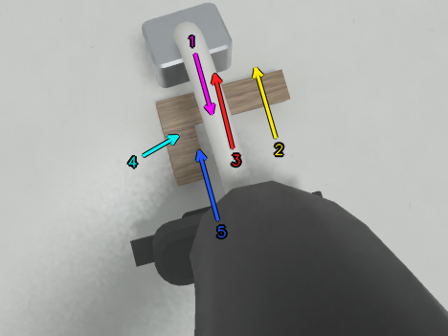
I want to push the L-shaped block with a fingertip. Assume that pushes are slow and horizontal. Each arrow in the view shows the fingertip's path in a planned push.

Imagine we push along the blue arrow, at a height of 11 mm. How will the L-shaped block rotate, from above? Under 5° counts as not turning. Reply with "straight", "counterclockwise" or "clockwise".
clockwise
